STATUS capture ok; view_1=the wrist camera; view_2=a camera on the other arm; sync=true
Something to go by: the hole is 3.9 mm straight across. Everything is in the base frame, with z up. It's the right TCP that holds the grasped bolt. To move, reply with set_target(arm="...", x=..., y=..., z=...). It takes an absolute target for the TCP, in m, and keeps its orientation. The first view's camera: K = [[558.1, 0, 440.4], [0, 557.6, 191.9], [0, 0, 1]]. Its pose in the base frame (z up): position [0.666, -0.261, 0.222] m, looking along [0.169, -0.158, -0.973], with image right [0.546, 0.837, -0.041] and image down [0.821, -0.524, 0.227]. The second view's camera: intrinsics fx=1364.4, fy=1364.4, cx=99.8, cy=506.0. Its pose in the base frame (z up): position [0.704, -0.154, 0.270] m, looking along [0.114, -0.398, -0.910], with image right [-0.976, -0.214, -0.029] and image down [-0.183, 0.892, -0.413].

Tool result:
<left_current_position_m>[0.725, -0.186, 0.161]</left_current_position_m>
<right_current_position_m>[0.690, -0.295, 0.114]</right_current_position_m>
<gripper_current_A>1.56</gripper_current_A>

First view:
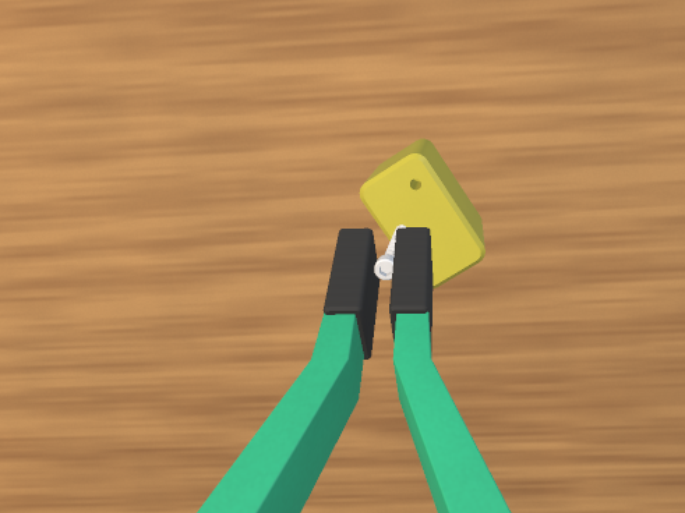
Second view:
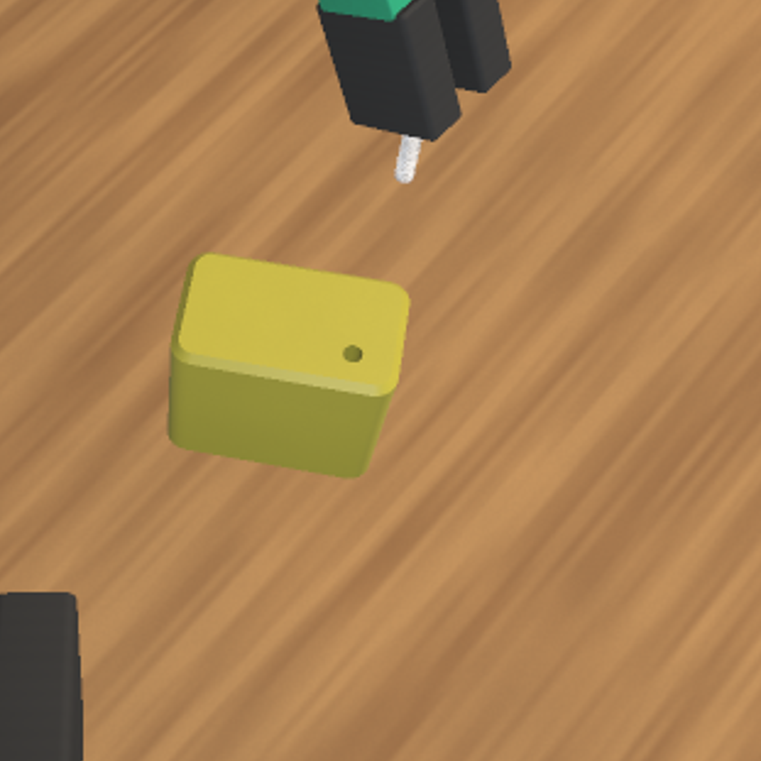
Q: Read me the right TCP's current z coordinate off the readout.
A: 0.114 m
